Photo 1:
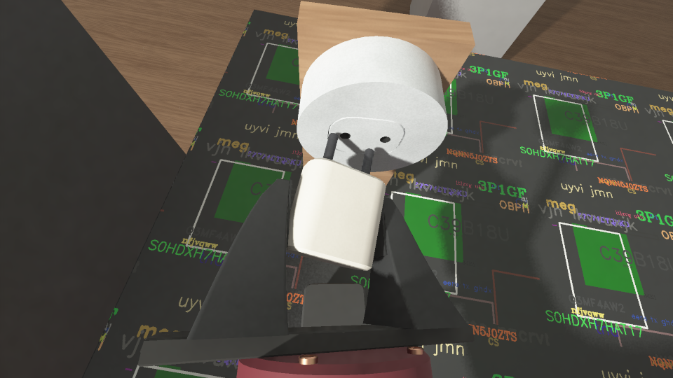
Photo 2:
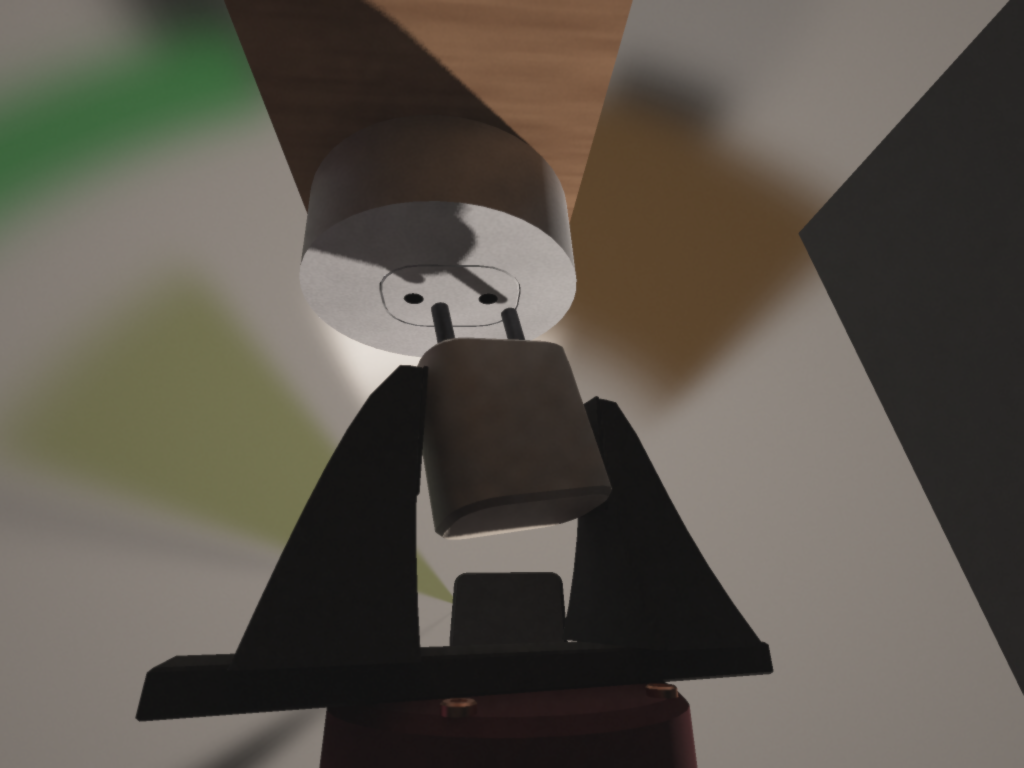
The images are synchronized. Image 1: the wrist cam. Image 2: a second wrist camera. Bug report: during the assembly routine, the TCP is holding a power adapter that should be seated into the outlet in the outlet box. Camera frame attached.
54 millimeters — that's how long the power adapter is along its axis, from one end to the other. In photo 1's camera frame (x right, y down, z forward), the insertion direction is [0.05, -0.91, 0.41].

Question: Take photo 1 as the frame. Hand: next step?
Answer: Swing the power adapter's rear end 10° right and 4° towards the camera, pivoting on its tip. Roll it 18° counterclockwise, as seen from its rear end. Shift the power adapter 6 mm right and 1 mm away from the camera. Then guide it straight in.
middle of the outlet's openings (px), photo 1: (365,137)
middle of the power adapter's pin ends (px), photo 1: (352,142)
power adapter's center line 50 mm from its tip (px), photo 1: (327,249)
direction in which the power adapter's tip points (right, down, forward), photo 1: [0.22, -0.92, 0.32]
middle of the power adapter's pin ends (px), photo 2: (475,309)
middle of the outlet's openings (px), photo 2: (451,298)
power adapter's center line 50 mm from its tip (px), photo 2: (521,497)
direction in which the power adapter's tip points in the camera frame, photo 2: [-0.23, -0.86, 0.46]
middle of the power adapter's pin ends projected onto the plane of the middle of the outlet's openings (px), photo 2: (474,298)
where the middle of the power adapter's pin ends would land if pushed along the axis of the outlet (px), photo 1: (352,137)
